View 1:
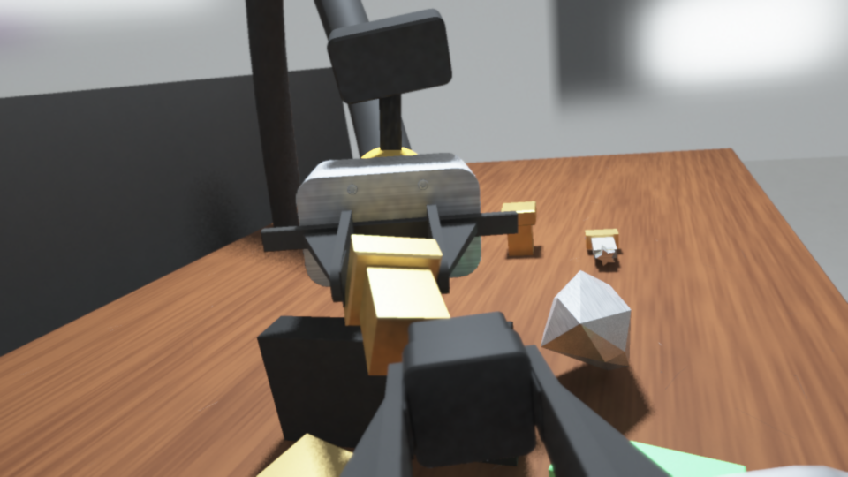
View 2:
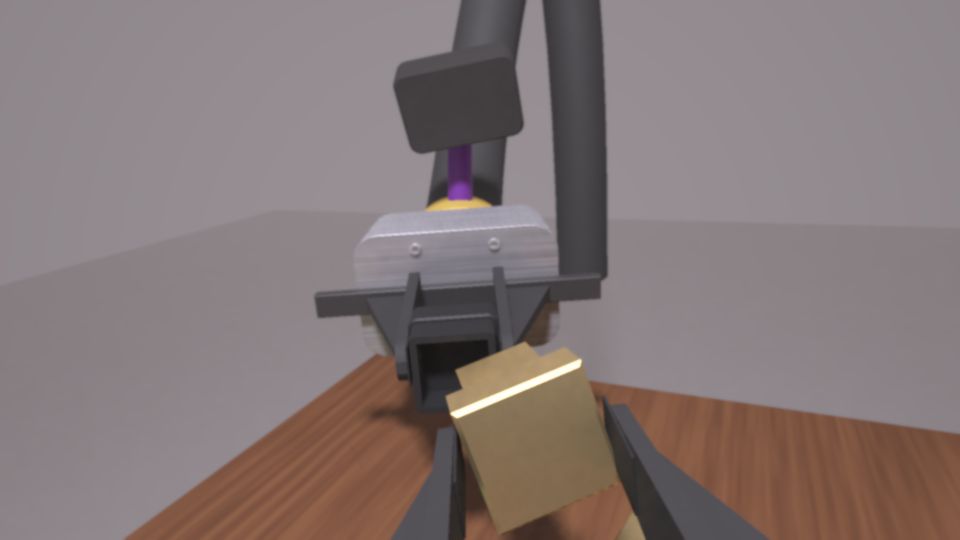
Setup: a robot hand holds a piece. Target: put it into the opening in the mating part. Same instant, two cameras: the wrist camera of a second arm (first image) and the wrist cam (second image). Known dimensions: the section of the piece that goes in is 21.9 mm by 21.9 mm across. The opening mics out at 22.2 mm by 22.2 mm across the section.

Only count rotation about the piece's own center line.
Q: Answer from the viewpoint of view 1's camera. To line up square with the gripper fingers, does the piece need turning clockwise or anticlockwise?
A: anticlockwise
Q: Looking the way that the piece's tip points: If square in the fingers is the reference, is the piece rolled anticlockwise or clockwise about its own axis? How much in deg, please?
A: anticlockwise, 12°
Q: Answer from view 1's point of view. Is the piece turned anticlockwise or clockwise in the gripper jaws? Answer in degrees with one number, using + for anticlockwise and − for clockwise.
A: -12
